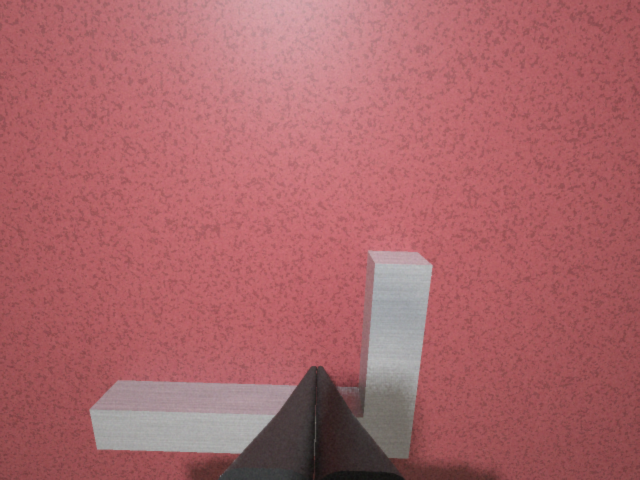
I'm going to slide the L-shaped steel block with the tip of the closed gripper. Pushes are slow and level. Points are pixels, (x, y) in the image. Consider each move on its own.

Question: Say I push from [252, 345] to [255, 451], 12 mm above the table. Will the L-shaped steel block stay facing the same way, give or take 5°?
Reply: No.

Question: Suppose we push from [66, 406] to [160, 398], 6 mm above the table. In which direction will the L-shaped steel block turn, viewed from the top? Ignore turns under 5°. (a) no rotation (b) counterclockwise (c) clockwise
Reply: a

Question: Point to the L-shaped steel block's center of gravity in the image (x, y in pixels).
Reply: [298, 391]

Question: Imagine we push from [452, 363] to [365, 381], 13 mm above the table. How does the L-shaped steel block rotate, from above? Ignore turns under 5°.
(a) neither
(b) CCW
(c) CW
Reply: a

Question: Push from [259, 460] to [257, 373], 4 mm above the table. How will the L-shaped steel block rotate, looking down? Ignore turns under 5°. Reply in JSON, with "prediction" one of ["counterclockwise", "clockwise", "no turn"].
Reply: {"prediction": "clockwise"}

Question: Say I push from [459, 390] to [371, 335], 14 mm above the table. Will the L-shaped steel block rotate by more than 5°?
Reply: Yes.
